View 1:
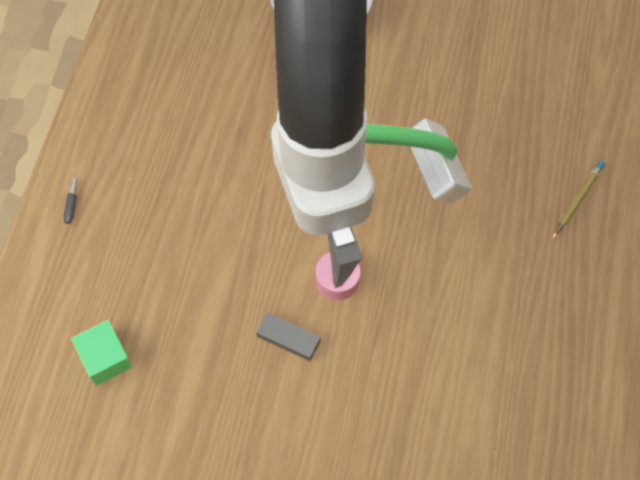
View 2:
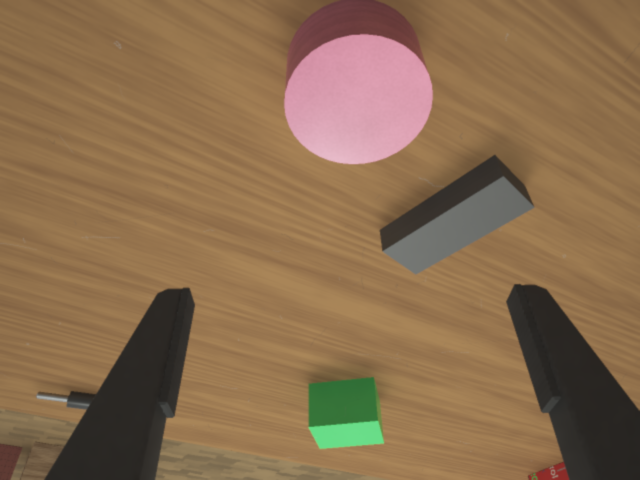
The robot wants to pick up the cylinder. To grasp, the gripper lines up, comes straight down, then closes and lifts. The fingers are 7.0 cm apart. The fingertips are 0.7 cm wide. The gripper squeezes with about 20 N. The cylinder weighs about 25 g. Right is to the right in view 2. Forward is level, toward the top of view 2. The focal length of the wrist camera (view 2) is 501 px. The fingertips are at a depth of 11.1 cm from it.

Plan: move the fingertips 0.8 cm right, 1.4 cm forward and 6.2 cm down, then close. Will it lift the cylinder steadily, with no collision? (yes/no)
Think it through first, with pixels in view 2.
Open fingertips: (247, 86) and (494, 84)
Their height above the table: 1.3 cm
Way in: clear.
The fingers overlap it by 0.8 cm from their tips.
Width at the pads: 4.0 cm
Once gripped, the pads press on it head-on.
Weight: about 25 g
Center of mass: (355, 85), 0.2 cm horizontally from the middle of where it's gripped
The pads can hold that.
Answer: yes
